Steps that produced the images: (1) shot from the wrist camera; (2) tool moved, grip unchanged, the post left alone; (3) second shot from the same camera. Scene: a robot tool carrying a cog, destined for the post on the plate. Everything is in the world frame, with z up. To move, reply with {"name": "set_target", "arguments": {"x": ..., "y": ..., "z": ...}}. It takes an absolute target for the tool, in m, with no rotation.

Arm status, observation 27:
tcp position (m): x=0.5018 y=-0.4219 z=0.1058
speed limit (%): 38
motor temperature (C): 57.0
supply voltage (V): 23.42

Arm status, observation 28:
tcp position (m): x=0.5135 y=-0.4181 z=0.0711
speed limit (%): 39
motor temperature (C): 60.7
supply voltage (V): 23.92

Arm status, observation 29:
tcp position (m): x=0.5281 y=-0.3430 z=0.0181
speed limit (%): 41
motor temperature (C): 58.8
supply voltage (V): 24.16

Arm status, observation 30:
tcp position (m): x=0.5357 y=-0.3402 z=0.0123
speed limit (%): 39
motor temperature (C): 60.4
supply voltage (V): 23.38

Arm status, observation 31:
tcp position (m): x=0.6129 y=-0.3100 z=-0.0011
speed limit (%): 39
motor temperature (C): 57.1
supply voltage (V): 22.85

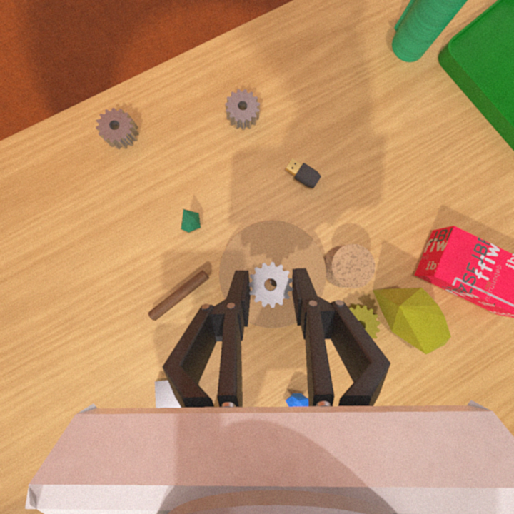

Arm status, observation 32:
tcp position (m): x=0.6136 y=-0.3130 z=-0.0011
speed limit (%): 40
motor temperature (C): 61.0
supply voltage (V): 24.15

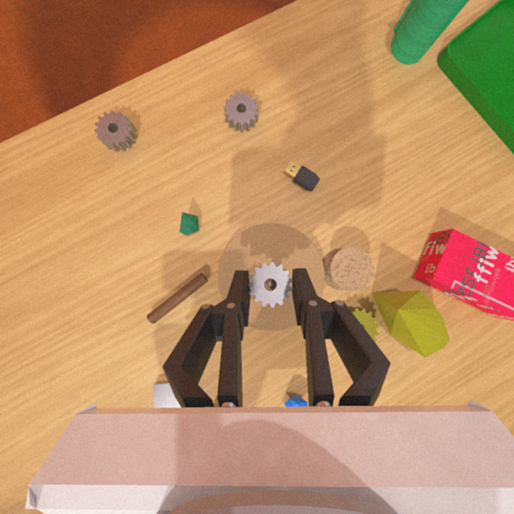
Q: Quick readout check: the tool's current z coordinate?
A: -0.0011 m
